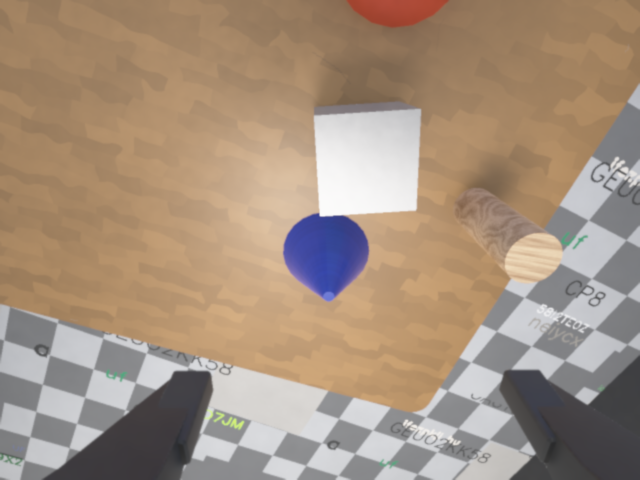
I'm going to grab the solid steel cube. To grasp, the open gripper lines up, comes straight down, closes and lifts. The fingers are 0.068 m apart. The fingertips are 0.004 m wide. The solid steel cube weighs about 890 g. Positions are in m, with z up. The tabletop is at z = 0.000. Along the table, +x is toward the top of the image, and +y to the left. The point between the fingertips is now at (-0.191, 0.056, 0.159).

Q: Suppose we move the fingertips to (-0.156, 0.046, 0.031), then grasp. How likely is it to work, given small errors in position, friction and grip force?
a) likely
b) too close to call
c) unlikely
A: a
